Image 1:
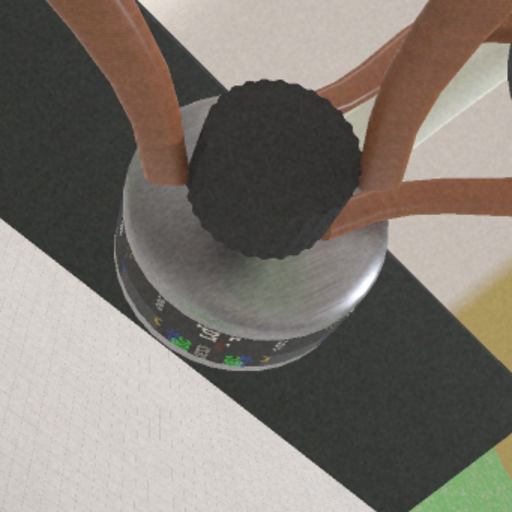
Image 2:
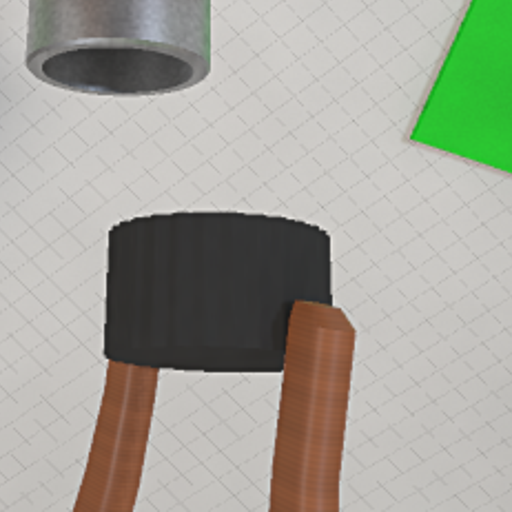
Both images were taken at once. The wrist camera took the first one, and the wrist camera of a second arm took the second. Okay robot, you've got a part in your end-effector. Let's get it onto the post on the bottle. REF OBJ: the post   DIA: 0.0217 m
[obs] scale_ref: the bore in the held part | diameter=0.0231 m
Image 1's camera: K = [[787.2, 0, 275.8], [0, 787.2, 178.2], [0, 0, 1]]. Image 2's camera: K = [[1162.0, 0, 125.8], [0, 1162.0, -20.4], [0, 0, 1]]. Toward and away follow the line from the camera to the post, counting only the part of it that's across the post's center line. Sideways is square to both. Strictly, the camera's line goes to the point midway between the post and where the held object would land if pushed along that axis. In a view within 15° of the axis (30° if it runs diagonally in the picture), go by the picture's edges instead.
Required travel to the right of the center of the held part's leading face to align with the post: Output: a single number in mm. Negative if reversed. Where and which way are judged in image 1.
1.4
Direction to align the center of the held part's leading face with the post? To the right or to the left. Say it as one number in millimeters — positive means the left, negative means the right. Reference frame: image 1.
-1.4
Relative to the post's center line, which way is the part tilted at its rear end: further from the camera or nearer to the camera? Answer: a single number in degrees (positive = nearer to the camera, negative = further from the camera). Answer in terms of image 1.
-2
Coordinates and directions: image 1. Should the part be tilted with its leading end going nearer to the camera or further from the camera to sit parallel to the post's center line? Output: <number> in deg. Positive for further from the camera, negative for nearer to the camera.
2
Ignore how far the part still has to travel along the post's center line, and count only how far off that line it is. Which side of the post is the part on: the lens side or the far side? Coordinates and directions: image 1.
the lens side
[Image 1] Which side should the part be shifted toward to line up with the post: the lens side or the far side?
the far side
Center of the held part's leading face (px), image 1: [261, 190]
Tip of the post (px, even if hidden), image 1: [291, 144]
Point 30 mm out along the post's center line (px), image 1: [335, 58]
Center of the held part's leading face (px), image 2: [218, 236]
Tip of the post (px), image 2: [117, 71]
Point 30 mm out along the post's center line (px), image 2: [108, 338]
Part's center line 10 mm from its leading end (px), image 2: [218, 316]
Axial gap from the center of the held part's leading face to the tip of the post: 15.4 mm
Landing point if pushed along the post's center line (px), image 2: [218, 119]
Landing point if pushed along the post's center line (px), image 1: [242, 228]
